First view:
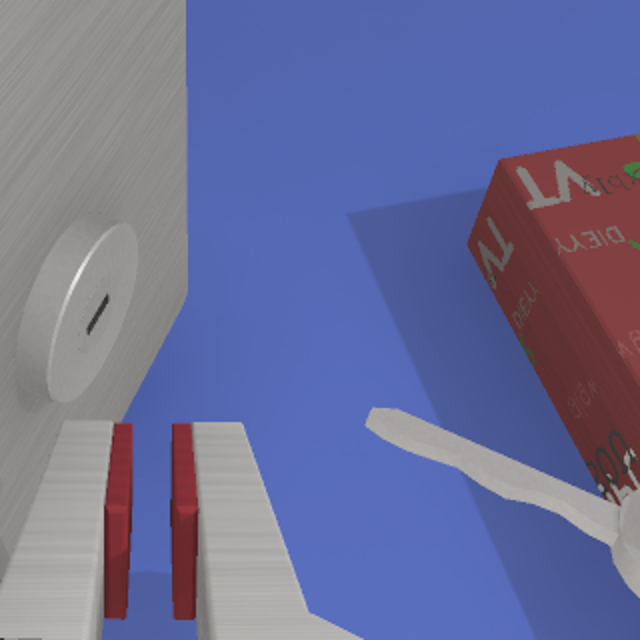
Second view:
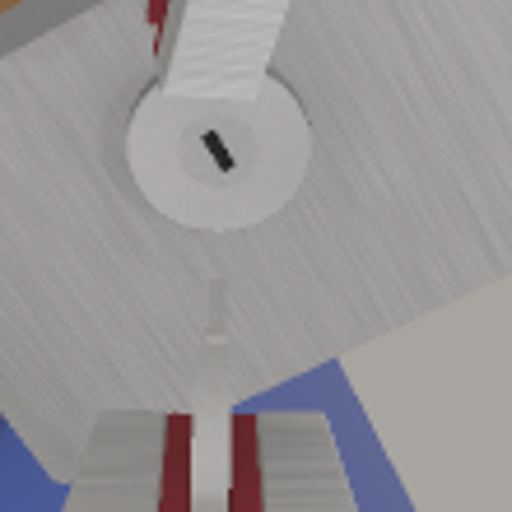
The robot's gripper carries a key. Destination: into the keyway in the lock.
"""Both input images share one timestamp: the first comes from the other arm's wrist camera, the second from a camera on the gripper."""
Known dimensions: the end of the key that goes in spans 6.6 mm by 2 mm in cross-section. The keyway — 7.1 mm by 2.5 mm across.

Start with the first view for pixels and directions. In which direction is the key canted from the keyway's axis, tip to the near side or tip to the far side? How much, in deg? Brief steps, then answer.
If it were straight, the key would be seen about 89° from end-on
It's seen about 85° from end-on
Its rear end leans 89 - 85 = 4° to the near side, so its tip points to the far side
Answer: far side, 4 deg
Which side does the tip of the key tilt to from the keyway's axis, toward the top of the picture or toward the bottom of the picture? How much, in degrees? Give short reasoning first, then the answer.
Tip at (368, 416)
30 mm back along its center line: (594, 517)
If it were straight, that would be at (595, 502)
The difference has a component of 13.9 px toward the bottom of the picture
At about 7.95 px/mm, that's 13.9 / 7.95 = 1.7 mm
Its rear end leans asin(1.7 / 30) = 3° that way, so its tip points toward the top of the picture
Answer: up, 3 deg
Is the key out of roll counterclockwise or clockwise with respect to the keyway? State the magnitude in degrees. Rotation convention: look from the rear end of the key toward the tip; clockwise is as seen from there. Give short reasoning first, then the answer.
Across its tip, its midline runs from (366, 422) to (371, 410)
Matched to the keyway, that would run from (368, 419) to (369, 412)
So it's rolled about 30° clockwise
Answer: clockwise, 30 deg
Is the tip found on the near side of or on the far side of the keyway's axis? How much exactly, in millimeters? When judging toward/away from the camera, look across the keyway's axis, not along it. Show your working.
The first view: tip at (368, 416), keyway at (97, 314)
The second view: tip at (218, 286), keyway at (218, 151)
Let g be the gap along the axis, d the offset away from the first view's camera, and s the offset downward in the first view
s ≈ -0.1 mm
In the first view it looks 39.8 mm out along the axis: 0.95 g + 0.31 d = 39.8
In the second view it looks 16.6 mm out along the axis: 0.4 g + 0.79 d - 0.47 s = 16.6
Solving: g = 42.0 mm, d = -0.3 mm
Answer: near side, 0.3 mm
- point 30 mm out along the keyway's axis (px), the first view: (286, 385)
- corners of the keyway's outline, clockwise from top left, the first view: (108, 291), (109, 300), (87, 337), (86, 328)
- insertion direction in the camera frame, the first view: [-0.91, -0.31, 0.28]
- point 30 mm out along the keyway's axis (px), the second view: (217, 241)
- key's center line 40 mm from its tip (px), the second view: (212, 466)
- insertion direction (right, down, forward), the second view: [-0.01, -0.39, 0.92]
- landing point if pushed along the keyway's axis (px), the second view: (219, 151)
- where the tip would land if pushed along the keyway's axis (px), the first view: (98, 313)
